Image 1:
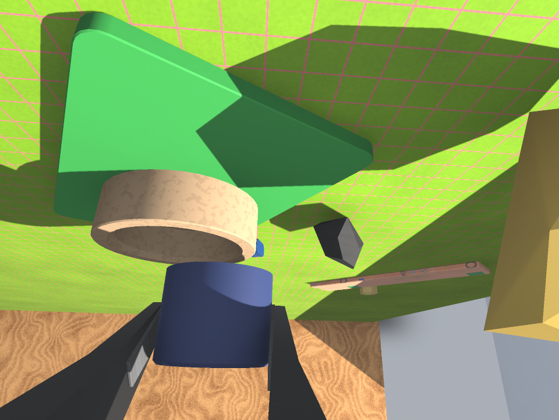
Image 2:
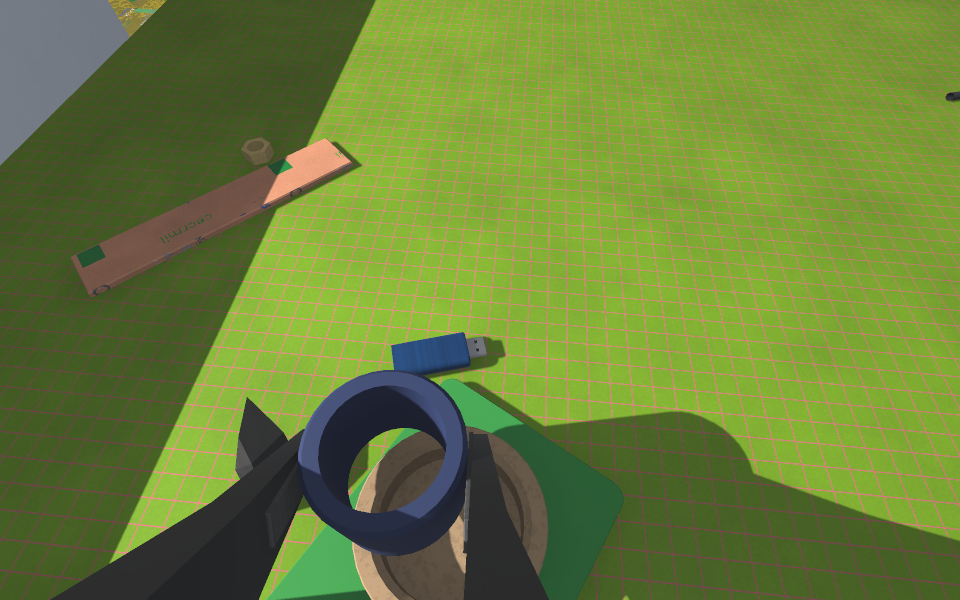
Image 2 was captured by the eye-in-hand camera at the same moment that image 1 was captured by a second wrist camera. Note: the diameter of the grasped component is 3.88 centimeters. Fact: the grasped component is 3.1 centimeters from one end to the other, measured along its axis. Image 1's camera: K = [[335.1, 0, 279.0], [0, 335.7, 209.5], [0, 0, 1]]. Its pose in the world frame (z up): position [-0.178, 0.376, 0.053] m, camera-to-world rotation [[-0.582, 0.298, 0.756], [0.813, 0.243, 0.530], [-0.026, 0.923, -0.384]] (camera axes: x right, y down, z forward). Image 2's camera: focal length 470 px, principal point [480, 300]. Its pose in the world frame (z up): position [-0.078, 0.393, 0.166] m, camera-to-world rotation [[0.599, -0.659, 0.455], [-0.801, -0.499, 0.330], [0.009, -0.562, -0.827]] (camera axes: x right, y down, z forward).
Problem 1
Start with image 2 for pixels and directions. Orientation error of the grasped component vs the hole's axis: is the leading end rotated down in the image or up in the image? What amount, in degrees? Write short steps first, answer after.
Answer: Leading end at [400, 478]
30 mm back along its center line: [383, 445]
If it were straight, that would be at [383, 445]
The difference has a component of 0.7 px up in the image
At about 4.39 px/mm, that's 0.7 / 4.39 = 0.2 mm
Its back end leans asin(0.2 / 30) = 0° that way
So: 0°
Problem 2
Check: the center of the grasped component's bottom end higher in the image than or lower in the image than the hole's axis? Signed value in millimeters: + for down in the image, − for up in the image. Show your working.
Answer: Leading end at [400, 478], hole at [450, 519]
Gap along the axis ≈ 6.9 mm
Pushed straight in, it lands at [403, 484]
Its miss has a component of 35.5 px up in the image
Scale that way ≈ 3.7 px/mm
Offset = 35.5 / 3.7 = 9.6 mm
So: -9.6
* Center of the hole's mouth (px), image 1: [177, 248]
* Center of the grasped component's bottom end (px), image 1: [220, 273]
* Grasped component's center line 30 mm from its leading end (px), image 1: [212, 362]
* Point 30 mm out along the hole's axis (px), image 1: [164, 338]
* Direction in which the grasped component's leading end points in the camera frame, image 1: [0.03, -0.93, 0.38]
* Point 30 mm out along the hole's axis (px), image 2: [445, 496]
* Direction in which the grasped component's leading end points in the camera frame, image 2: [-0.01, 0.57, 0.82]
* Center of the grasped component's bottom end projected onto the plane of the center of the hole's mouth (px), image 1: [222, 255]
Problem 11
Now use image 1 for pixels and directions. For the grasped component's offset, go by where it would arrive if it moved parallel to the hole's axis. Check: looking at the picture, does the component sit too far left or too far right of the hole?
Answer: Too far right
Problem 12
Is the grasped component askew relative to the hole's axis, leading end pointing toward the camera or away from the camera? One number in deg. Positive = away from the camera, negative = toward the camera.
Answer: 0
